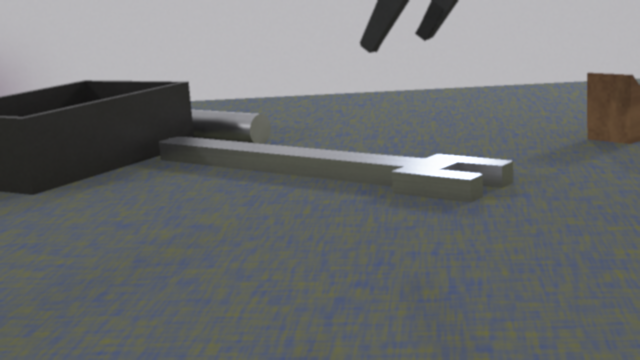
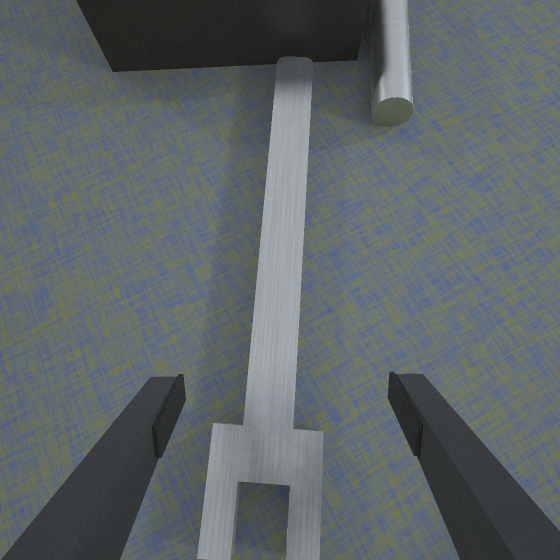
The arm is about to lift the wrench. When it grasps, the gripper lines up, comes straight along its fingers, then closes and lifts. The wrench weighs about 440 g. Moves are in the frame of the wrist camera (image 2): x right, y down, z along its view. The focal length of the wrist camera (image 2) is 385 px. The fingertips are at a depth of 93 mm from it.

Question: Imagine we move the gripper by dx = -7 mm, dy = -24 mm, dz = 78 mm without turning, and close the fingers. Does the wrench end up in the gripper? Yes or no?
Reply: Yes

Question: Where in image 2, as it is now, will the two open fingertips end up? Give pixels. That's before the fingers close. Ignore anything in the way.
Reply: (213, 283) and (323, 282)

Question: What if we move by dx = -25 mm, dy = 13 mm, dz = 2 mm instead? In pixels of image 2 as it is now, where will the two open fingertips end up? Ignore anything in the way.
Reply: (83, 439) and (282, 437)
